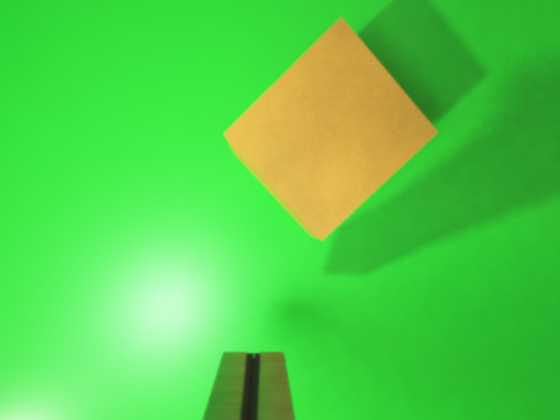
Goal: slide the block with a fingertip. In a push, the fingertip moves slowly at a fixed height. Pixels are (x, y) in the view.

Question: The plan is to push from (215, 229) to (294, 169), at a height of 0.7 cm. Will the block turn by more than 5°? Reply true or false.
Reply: false
